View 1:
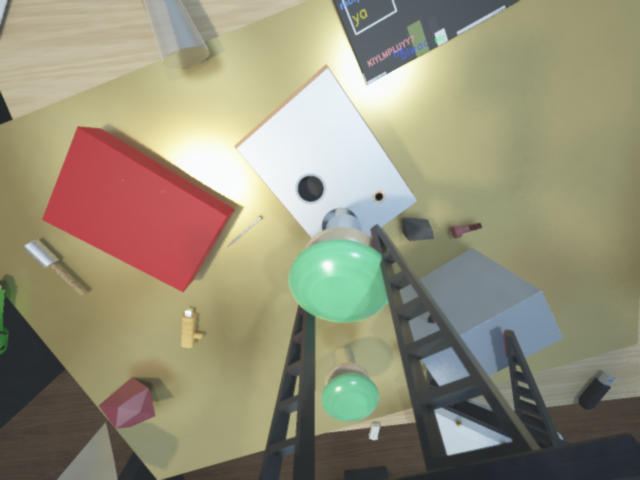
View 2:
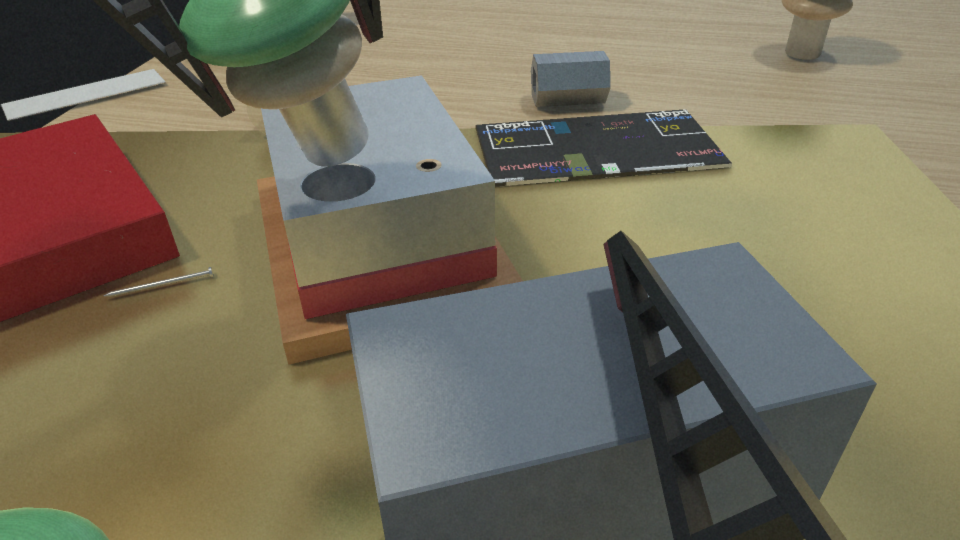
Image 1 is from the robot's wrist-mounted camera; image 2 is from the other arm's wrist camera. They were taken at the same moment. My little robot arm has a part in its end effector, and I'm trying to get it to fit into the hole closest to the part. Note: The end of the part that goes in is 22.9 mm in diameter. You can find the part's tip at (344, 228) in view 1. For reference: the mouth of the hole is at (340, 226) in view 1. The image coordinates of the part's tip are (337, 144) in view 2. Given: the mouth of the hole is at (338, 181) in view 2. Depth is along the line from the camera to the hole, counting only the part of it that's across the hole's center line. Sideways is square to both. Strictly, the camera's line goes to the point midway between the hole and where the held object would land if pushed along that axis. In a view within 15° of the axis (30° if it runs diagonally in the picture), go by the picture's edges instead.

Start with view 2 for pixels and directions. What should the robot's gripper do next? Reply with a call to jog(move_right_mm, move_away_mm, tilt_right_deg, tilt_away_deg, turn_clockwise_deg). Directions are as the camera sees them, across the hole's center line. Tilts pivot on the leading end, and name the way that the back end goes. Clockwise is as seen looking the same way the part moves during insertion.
jog(-1.9, -1.1, 15, 8, 0)
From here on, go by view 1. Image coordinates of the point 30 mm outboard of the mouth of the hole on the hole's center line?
(345, 239)
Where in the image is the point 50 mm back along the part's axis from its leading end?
(340, 281)
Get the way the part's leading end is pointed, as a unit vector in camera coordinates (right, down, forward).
[0.11, -0.55, 0.83]
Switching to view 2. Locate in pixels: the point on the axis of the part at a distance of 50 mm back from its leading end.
(269, 10)
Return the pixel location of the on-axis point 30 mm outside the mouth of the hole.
(324, 100)
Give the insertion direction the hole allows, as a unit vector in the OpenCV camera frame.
[0.02, 0.79, 0.62]
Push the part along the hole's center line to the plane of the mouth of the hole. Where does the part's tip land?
(343, 179)
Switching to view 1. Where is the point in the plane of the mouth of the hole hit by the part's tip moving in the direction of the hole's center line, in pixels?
(341, 223)
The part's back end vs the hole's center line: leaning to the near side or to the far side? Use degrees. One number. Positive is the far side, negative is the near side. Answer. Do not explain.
+11.0
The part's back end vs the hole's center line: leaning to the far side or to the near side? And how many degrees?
far side, 11.0 deg
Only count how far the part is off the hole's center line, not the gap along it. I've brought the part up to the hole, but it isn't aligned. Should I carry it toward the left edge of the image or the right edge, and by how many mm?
The left edge, 1.6 mm
